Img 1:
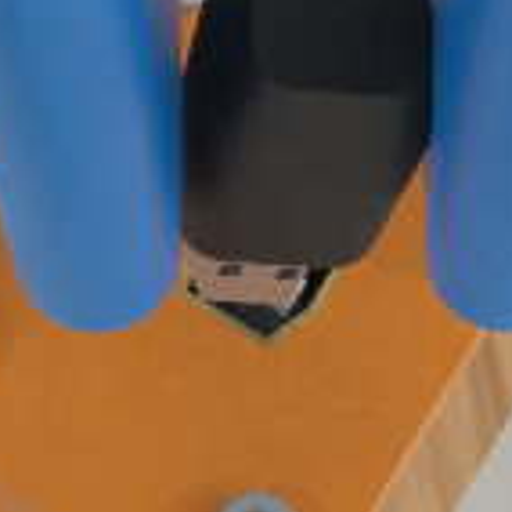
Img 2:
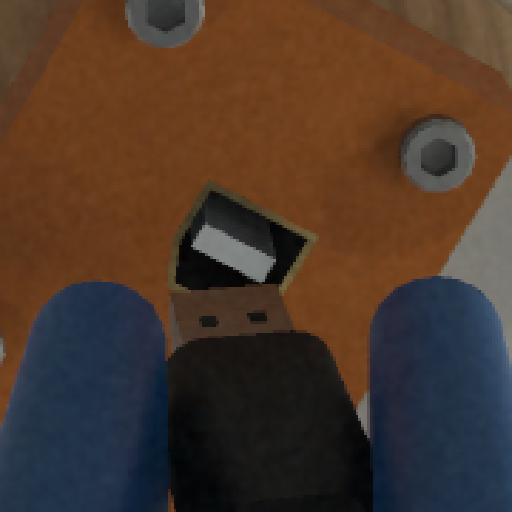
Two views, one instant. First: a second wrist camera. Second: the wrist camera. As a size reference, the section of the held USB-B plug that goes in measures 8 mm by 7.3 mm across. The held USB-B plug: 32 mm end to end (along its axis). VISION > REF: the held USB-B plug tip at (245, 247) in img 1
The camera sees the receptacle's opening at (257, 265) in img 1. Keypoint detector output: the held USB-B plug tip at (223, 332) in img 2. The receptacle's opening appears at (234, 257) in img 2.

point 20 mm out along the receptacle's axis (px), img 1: (279, 135)
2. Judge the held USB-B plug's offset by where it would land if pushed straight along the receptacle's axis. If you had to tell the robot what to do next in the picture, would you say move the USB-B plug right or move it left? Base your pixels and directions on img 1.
I'd say move it right.
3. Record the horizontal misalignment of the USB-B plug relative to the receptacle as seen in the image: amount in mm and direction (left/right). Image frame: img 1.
1.0 mm left
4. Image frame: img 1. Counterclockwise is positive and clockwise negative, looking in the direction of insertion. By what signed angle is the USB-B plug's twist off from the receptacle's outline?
+31°
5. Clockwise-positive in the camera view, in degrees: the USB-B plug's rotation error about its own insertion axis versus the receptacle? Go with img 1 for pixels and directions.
-31°
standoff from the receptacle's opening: 8.9 mm
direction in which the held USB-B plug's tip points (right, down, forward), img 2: [-0.20, -0.23, 0.95]
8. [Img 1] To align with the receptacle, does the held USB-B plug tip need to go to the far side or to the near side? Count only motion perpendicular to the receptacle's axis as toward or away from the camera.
far side
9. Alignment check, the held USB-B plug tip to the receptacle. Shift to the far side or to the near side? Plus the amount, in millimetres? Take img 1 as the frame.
2.5 mm to the far side
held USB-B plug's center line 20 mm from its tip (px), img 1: (299, 114)
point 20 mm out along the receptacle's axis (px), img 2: (250, 366)
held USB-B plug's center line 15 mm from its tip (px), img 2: (253, 427)
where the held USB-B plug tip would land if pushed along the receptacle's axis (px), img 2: (217, 285)
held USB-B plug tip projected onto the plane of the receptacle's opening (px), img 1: (237, 298)
